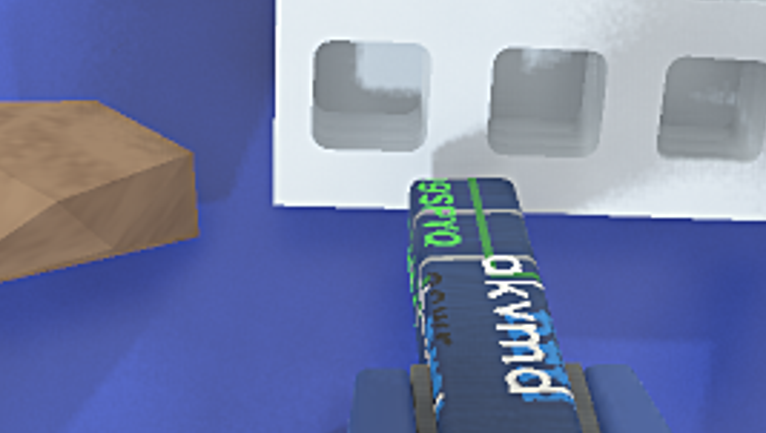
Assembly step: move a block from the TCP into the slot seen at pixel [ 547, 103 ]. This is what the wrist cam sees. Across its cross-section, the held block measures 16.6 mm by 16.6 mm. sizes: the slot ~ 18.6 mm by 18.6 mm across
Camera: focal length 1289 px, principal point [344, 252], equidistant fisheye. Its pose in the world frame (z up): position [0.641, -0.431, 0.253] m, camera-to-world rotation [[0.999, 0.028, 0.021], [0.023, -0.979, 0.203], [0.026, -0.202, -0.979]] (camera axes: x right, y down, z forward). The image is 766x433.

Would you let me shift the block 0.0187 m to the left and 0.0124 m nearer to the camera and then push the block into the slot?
Not yet. That move goes the wrong way. Twist the block 2° clockwise, as seen from its back end. Move the block 0.0187 m to the right and 0.0124 m nearer to the camera. Then guide it straight in.

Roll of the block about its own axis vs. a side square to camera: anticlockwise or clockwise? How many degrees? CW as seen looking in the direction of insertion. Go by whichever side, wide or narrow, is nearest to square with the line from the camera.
12° clockwise

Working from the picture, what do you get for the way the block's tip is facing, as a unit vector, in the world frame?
[-0.01, 0.65, -0.76]

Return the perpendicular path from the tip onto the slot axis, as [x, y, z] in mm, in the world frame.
[13.4, 13.9, 11.4]
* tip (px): [460, 224]
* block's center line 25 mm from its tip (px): [476, 306]
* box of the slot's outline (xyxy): [485, 46, 610, 159]
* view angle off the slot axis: 23°
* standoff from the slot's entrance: 0.0083 m
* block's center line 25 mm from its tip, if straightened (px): [475, 303]
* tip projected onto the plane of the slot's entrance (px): [456, 201]
